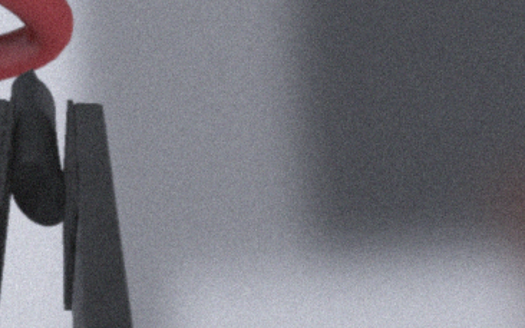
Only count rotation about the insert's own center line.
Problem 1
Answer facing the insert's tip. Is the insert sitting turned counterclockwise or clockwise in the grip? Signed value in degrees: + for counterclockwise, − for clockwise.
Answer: -29
